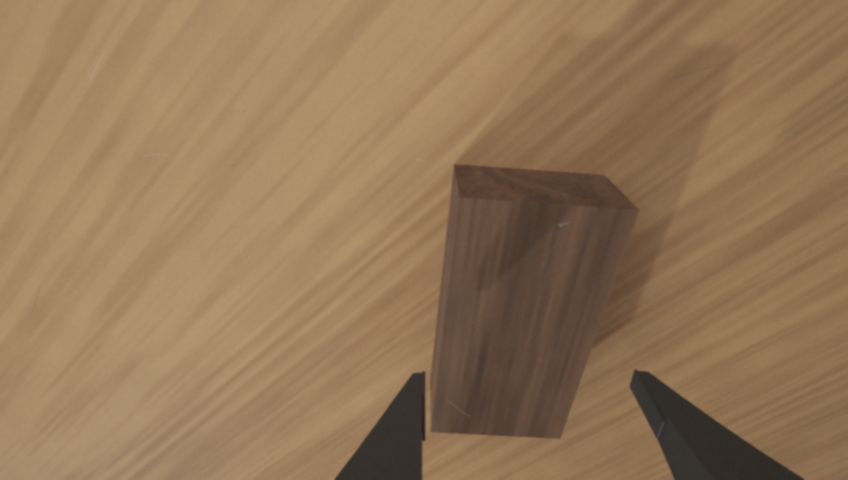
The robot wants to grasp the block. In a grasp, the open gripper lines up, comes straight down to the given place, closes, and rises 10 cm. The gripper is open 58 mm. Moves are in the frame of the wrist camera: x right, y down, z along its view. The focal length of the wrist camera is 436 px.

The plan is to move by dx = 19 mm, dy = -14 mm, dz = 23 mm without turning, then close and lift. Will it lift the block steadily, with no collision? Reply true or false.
false

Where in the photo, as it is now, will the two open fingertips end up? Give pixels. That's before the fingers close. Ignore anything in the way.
(481, 316) and (654, 315)

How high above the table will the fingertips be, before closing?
15 mm
